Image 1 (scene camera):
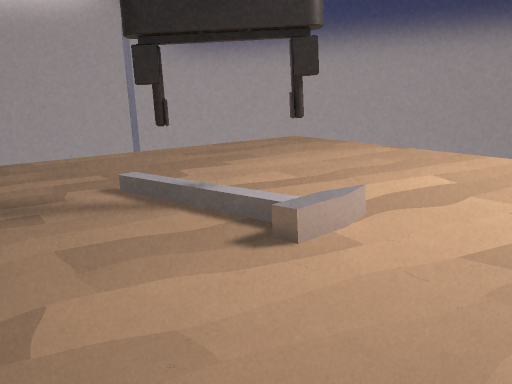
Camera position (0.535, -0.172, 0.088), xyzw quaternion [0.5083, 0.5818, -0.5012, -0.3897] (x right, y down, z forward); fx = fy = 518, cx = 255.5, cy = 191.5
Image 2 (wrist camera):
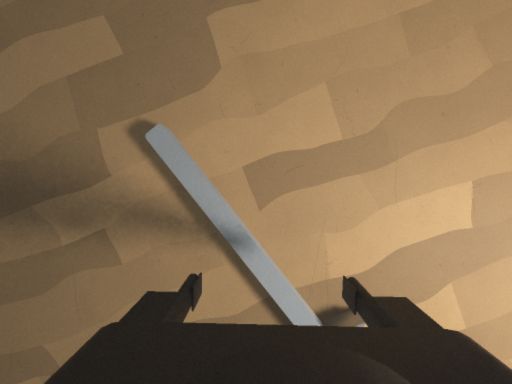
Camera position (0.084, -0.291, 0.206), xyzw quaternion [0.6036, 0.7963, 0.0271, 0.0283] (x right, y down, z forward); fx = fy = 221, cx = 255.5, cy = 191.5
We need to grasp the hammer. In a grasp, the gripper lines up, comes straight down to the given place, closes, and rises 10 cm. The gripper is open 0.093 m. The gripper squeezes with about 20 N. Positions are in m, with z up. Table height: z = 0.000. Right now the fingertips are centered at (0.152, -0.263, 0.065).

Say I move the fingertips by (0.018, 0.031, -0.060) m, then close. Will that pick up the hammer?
Yes.
